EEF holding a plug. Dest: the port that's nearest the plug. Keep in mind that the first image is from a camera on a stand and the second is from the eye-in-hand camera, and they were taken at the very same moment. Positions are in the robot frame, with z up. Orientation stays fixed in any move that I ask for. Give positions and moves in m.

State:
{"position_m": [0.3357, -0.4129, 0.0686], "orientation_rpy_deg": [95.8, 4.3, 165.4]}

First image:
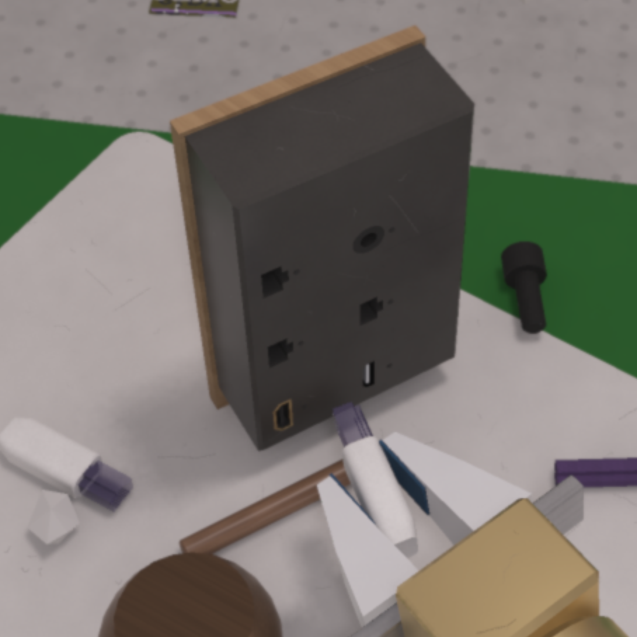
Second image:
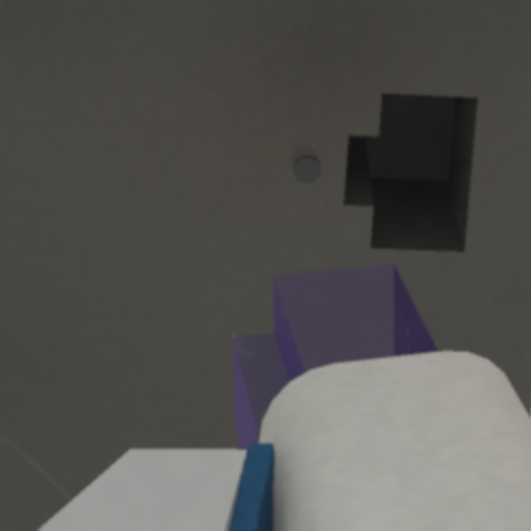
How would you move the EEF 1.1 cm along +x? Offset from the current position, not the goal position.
[0.0110, 0.0000, 0.0000]
